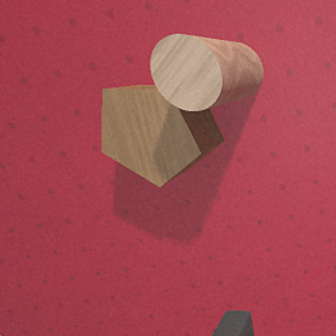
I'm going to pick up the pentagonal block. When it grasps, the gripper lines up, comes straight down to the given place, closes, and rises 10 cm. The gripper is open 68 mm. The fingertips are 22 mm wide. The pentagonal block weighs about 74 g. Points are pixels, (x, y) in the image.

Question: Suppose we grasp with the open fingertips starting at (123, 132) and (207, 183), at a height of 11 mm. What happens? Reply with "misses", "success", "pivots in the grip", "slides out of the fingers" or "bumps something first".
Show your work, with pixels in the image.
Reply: Way in: clear.
The fingers overlap it by 31 mm from their tips.
Width at the pads: 50 mm
Once gripped, the pads press on it about 20° from head-on.
Weight: about 74 g
Center of mass: (164, 130), 24 mm horizontally from the middle of where it's gripped
The pads can hold that.
Answer: success
